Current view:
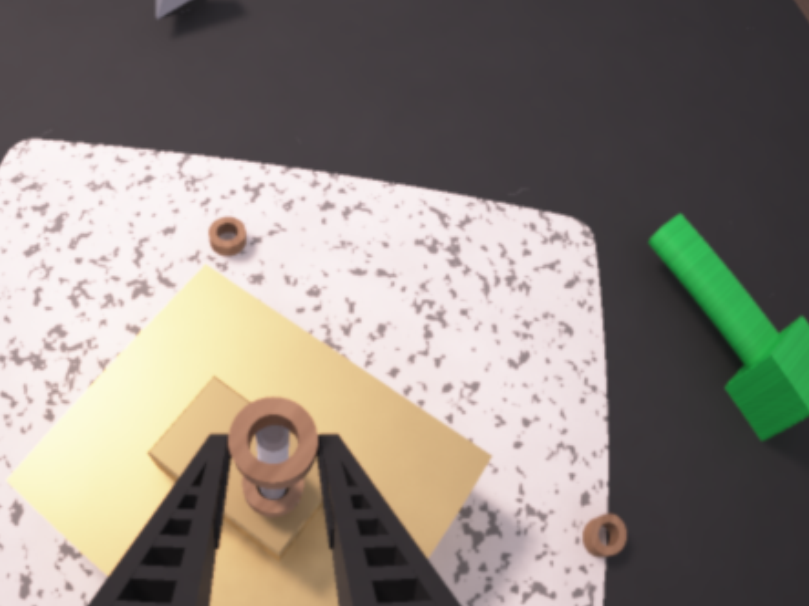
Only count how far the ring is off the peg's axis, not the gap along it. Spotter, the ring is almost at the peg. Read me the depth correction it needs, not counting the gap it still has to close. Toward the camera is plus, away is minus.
-4 mm
